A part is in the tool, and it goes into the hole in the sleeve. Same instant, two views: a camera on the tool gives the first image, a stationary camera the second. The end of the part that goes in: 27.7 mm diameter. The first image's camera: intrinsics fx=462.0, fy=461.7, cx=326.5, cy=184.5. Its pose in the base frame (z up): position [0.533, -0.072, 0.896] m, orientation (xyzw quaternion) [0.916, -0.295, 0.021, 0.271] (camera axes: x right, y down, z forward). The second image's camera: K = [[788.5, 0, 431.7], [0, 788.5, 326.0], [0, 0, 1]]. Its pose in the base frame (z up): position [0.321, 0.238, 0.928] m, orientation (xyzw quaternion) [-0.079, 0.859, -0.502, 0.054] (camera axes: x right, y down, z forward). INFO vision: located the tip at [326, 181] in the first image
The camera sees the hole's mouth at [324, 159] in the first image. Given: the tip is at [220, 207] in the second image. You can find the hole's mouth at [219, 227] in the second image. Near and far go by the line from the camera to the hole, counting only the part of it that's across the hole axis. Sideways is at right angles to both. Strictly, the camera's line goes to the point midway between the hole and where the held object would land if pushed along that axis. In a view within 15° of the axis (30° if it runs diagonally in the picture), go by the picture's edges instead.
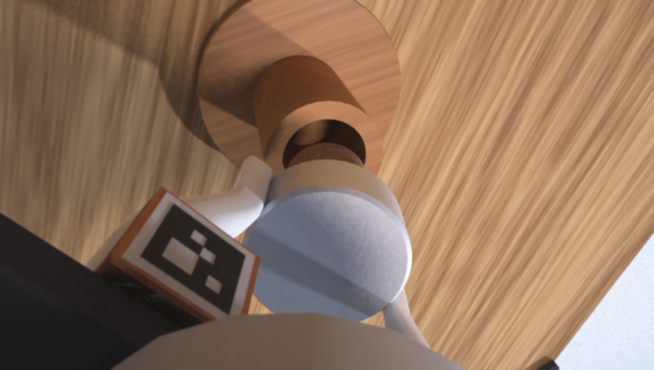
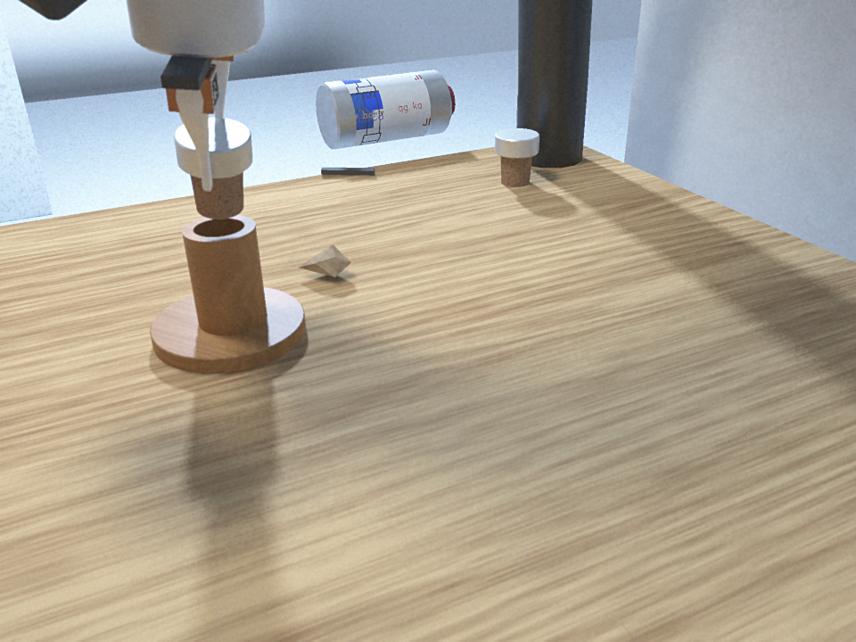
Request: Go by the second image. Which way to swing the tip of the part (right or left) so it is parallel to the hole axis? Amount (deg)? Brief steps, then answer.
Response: Tip at [220, 207]
30 mm back along its center line: [215, 158]
If it were straight, that would be at [212, 153]
The difference has a component of 2.3 px right
At about 1.94 px/mm, that's 2.3 / 1.94 = 1.2 mm
Its tail end leans asin(1.2 / 30) = 2° that way, so its tip points left
Answer: 2° right
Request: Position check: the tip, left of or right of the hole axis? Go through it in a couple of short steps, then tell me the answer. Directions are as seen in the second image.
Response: Tip at [220, 207], hole at [219, 227]
Gap along the axis ≈ 12.2 mm
Pushed straight in, it lands at [223, 227]
Its miss has a component of 4.3 px right
Scale that way ≈ 1.84 px/mm
Offset = 4.3 / 1.84 = 2.3 mm
Answer: Right
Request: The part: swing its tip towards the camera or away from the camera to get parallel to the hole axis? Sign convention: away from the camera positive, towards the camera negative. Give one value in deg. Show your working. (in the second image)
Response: If it were straight, the part would be seen about 70° from end-on
It's seen about 58° from end-on
Its tail end leans 70 - 58 = 12° towards the camera, so its tip points away from the camera
Answer: -12
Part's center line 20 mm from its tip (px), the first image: [326, 212]
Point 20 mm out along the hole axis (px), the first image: [338, 188]
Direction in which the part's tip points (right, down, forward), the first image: [0.00, -0.43, 0.90]
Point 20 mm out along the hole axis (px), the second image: [213, 193]
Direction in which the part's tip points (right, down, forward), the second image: [-0.08, 0.76, 0.64]
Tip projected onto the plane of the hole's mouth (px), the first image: [319, 163]
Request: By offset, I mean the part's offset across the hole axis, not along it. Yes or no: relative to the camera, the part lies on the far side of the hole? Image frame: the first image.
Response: Yes
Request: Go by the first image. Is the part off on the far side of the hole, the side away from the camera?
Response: Yes
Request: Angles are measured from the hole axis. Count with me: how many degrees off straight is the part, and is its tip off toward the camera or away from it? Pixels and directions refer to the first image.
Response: 8 degrees, away from the camera.
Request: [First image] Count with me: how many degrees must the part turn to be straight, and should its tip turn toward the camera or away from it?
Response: 8 degrees, toward the camera.
